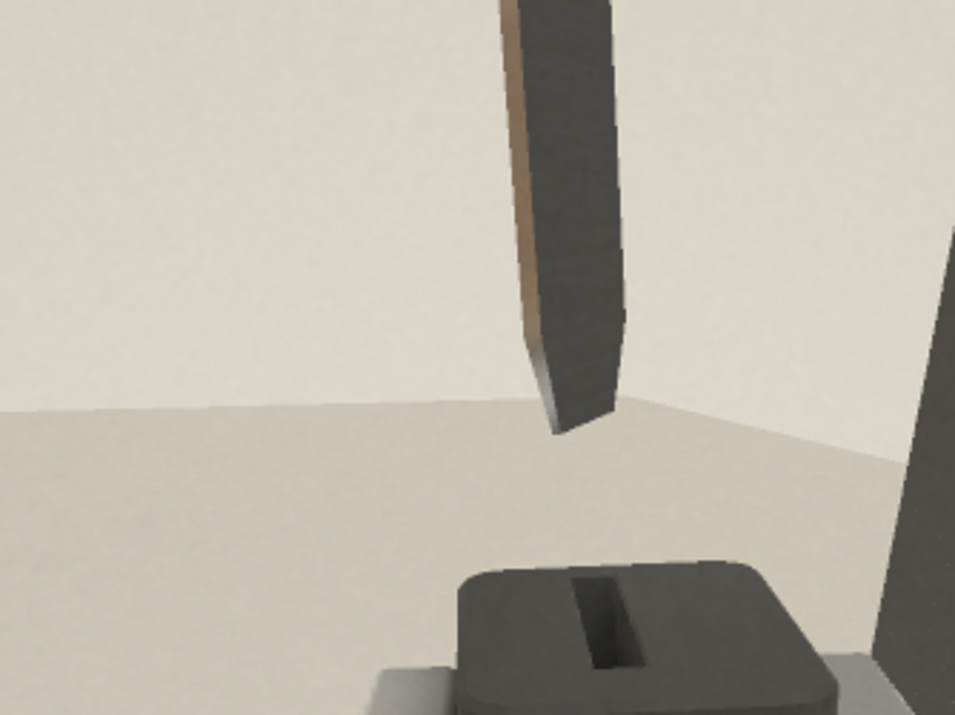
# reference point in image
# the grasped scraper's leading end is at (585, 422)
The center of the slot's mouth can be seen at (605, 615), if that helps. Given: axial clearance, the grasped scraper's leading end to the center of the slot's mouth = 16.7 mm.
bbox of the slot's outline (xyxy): [570, 573, 647, 668]
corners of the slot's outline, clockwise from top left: (570, 575), (613, 573), (647, 665), (594, 668)
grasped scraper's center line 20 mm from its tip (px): (570, 177)
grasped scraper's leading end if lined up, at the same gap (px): (602, 431)
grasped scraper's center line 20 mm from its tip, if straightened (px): (579, 176)
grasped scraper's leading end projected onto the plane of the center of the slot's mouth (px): (588, 601)
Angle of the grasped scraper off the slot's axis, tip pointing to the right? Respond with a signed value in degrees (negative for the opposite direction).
2
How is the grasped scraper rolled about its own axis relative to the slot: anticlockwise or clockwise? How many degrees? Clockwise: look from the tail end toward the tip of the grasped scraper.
clockwise, 21°
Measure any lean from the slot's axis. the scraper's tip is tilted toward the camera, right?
yes
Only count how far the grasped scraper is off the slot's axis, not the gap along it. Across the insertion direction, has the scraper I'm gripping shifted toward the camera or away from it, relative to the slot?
It has shifted away from the camera.
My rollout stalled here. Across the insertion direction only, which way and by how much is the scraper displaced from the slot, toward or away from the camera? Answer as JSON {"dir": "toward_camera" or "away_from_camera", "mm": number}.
{"dir": "away_from_camera", "mm": 5}
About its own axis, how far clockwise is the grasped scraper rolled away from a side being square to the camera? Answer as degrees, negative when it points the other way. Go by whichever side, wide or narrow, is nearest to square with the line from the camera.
17
